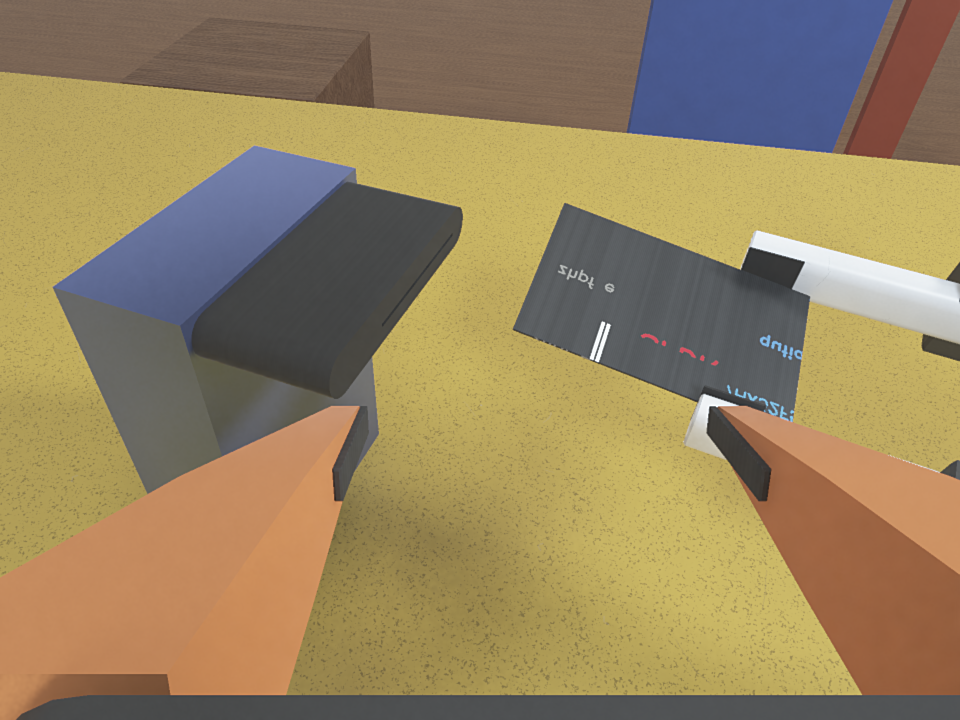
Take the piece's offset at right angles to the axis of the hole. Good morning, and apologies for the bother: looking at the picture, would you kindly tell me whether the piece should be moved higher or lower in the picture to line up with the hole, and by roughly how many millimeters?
Lower, by 13 mm
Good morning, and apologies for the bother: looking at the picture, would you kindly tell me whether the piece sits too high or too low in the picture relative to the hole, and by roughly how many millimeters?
Too high, by 13 mm
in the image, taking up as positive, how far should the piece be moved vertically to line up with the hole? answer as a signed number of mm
-13 mm
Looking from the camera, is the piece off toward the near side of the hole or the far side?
Far side
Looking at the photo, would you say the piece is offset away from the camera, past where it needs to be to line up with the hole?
Yes
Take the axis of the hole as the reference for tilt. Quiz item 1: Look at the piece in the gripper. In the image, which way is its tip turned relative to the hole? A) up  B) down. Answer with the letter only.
A
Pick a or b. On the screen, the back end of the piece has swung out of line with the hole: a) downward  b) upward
a
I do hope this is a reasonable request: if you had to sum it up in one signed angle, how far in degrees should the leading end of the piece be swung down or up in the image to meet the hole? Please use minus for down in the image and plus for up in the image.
-7.1°
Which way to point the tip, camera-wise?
Away from the camera.
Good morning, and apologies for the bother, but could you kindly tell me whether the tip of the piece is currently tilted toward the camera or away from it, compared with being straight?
Toward
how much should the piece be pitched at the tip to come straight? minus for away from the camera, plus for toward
-10.2°
